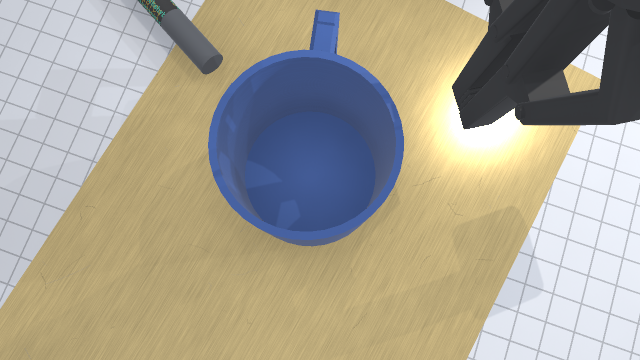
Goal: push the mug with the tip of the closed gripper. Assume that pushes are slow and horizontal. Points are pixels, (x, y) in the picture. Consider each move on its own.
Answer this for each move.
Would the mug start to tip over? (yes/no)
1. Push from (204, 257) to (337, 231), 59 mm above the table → no
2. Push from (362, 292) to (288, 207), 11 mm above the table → no
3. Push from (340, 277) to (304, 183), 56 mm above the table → no
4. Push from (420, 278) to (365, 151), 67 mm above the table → no
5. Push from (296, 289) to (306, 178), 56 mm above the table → no
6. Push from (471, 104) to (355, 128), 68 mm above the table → no
